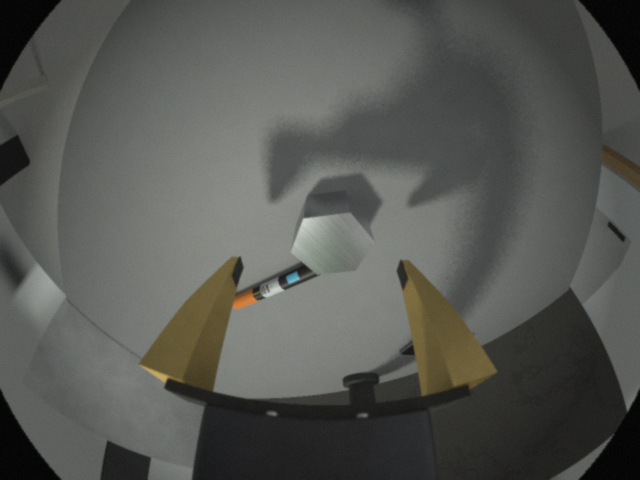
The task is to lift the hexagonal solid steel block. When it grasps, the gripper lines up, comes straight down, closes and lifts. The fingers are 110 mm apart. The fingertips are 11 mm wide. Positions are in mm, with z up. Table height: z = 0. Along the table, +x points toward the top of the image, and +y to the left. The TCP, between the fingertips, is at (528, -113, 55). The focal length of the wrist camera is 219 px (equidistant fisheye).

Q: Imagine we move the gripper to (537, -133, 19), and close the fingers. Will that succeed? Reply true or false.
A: true

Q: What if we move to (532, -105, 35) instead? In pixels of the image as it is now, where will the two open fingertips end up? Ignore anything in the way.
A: (239, 239) and (383, 242)

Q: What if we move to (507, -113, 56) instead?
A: (248, 281) and (392, 284)
